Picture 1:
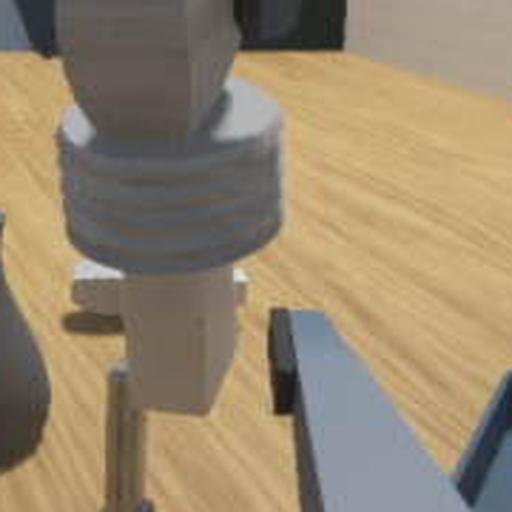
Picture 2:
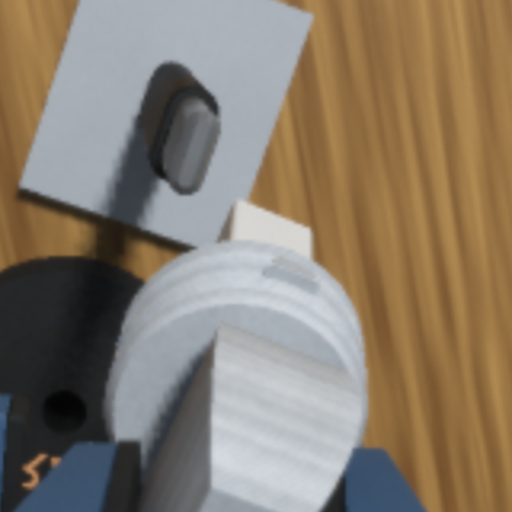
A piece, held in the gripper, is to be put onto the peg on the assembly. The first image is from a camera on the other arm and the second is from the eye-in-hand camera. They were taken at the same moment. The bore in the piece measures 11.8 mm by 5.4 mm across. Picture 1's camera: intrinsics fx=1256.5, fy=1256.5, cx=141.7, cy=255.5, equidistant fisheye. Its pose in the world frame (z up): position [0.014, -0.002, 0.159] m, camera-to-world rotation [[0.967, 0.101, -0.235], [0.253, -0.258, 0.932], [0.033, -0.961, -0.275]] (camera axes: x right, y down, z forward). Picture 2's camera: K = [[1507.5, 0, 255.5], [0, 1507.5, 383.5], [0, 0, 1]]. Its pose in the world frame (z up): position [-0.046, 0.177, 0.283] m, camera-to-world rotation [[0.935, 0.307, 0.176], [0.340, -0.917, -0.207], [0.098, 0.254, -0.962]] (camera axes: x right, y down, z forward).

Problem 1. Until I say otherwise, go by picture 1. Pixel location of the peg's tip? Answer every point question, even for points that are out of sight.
(129, 360)
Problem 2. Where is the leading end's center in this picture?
(186, 377)
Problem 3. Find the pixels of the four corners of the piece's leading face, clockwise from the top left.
(166, 338), (238, 346), (207, 420), (129, 410)
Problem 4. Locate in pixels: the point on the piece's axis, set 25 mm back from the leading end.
(175, 210)
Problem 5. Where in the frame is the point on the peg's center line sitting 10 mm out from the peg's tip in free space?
(131, 293)
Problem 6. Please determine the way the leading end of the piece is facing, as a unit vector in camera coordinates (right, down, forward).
[0.07, 0.87, 0.49]
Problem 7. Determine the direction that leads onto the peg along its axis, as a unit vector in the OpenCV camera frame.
[-0.03, 0.96, 0.28]
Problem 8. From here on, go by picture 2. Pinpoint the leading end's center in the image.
(247, 271)
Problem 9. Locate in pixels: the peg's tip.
(195, 154)
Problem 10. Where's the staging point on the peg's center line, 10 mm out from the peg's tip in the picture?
(200, 163)
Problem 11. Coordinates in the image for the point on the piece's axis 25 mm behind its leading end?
(239, 361)
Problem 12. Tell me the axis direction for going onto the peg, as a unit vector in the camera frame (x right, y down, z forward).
[-0.10, -0.25, 0.96]
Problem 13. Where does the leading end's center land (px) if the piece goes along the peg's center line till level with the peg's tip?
(245, 266)
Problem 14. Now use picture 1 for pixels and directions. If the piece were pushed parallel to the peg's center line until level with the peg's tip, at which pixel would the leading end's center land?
(185, 398)
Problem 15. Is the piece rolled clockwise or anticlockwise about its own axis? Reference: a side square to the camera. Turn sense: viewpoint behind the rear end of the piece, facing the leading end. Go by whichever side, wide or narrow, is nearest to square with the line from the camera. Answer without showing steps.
clockwise
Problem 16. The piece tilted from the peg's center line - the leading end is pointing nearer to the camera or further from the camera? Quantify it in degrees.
14° further
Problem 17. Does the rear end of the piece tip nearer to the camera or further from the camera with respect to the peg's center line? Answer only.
nearer
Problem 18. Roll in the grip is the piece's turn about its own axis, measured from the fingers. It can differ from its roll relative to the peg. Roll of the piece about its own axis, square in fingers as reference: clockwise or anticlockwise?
clockwise
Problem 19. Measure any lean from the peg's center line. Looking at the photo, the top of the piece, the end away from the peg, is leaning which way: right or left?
left
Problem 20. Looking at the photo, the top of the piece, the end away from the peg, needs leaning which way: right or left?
right
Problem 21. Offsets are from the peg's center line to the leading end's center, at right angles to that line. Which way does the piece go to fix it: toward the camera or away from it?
Away from the camera, 13.4 mm.
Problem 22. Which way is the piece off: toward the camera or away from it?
Toward the camera, 13.4 mm.
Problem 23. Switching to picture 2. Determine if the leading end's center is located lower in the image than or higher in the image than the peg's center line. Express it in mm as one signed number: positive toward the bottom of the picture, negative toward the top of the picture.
+14.3
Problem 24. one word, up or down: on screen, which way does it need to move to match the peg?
up
